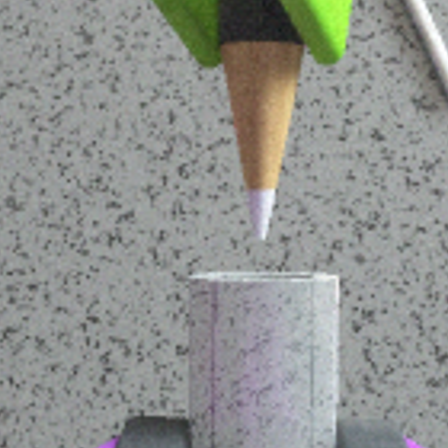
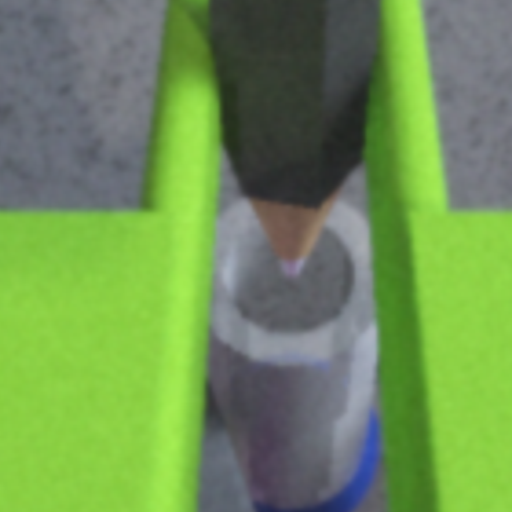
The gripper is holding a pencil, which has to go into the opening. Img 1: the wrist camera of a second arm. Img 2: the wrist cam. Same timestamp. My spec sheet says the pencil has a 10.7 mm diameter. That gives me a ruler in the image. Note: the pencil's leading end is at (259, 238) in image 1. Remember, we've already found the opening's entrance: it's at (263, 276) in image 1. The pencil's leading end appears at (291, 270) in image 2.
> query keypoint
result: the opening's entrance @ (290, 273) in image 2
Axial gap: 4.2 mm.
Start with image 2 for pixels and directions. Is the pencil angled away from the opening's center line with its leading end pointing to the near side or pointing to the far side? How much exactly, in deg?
0 deg
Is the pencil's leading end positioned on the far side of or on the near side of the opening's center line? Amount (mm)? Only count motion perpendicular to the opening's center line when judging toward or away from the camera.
Near side, 2 mm
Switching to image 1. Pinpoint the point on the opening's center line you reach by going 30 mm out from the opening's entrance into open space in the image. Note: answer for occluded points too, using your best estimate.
(266, 4)
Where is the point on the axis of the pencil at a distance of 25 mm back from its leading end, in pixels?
(262, 10)
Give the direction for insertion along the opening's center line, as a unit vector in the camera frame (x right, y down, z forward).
[-0.01, 0.99, 0.14]
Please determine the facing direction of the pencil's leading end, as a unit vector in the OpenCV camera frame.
[-0.01, 0.99, 0.14]
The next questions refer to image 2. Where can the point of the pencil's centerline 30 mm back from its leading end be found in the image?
(292, 79)
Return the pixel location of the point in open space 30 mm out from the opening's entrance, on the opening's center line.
(289, 92)
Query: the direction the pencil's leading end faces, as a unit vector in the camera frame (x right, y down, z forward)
[0.00, 0.55, 0.83]
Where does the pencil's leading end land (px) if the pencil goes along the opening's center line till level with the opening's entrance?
(291, 291)
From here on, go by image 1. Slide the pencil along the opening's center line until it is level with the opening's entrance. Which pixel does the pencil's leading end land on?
(259, 277)
